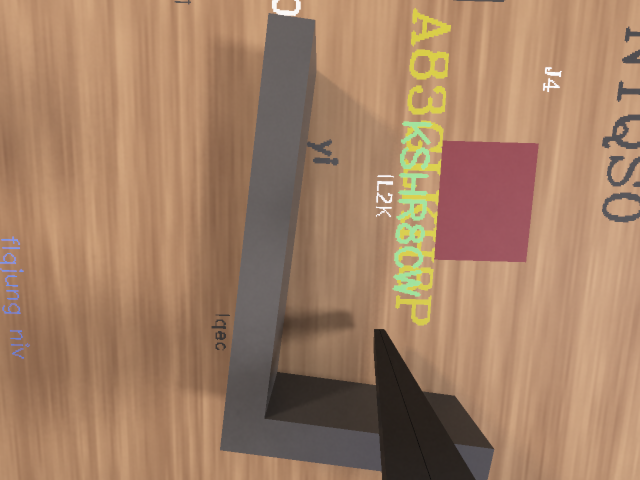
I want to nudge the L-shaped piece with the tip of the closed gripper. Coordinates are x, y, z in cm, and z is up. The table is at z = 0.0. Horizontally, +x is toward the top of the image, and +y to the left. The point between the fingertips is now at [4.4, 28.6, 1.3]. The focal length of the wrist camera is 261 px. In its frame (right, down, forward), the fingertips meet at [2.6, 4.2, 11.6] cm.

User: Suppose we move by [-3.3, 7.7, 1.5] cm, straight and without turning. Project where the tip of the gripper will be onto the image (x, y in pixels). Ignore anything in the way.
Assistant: [192, 431]

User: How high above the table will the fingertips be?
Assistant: 2.8 cm

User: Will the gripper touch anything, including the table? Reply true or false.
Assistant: true

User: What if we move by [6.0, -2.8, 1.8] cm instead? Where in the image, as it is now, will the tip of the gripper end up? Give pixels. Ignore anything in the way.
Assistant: [472, 197]

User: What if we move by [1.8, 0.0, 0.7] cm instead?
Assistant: [382, 301]
